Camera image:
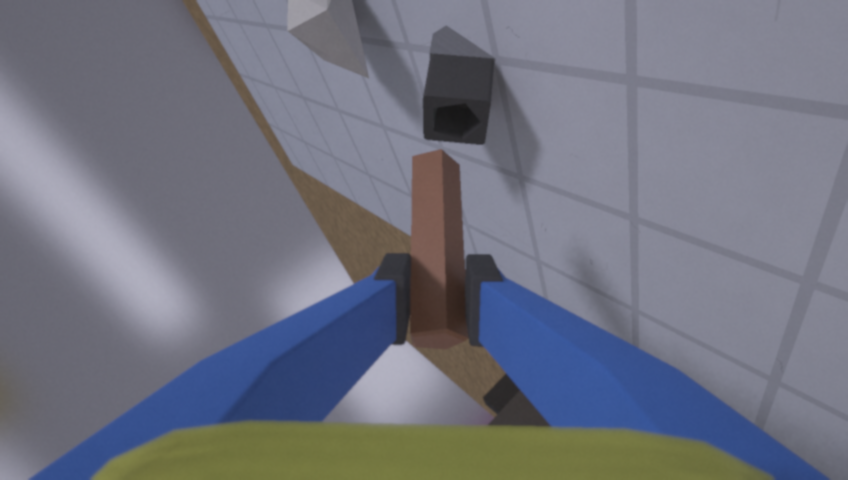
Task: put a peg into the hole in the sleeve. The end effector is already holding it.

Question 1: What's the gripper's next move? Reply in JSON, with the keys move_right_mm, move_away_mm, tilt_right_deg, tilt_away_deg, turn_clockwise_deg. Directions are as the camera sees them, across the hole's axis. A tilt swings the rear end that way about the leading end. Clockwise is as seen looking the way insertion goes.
{"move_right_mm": 5.8, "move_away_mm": 6.3, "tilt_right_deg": -7, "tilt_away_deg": 1, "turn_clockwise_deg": 2}
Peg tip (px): (433, 163)
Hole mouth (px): (455, 121)
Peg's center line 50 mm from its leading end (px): (436, 293)
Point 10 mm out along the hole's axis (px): (452, 141)
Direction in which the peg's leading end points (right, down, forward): [-0.01, -0.87, 0.48]
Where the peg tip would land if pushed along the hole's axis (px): (442, 108)
